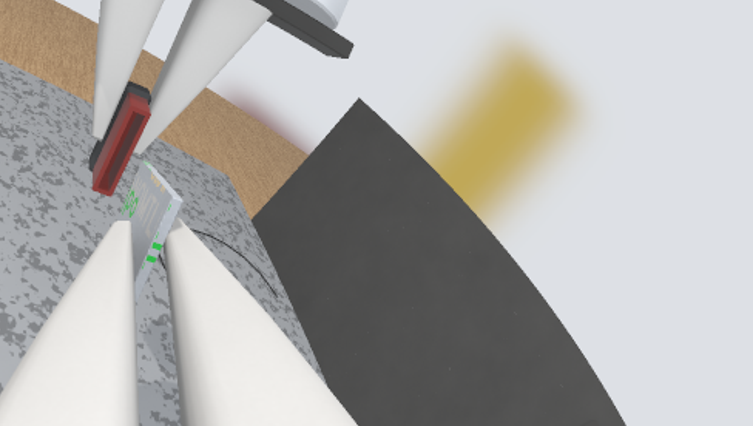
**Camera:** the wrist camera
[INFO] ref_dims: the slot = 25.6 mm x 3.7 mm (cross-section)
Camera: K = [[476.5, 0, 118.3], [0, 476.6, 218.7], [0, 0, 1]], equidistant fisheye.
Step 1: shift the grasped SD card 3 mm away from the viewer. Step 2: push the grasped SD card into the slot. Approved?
No. That move goes the wrong way. Swing the grasped SD card's rear end 6.0 degrees to the left and 12.0 degrees away from the viewer, pivoting on its leading end. Move the grasped SD card 3 mm toward the viewer. Then slide it straight in.
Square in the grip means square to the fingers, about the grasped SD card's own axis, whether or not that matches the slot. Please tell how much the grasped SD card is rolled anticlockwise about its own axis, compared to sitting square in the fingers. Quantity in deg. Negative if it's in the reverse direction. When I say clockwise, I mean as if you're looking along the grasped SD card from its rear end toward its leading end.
-26.7
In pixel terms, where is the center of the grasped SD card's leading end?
x=126, y=208
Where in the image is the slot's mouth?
x=120, y=153
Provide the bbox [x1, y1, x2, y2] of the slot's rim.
[97, 111, 145, 192]
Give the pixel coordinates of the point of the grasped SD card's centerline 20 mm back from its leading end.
x=139, y=237
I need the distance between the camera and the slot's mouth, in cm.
13.6 cm
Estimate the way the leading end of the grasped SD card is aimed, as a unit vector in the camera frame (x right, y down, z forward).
[-0.11, -0.31, 0.94]
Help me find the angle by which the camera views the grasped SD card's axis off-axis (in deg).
18.4 degrees
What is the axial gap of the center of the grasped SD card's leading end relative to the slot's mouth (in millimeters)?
27 mm
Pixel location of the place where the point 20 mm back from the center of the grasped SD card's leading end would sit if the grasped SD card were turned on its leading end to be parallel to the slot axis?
x=130, y=256
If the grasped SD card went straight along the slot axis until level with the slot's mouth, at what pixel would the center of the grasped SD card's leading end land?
x=122, y=162
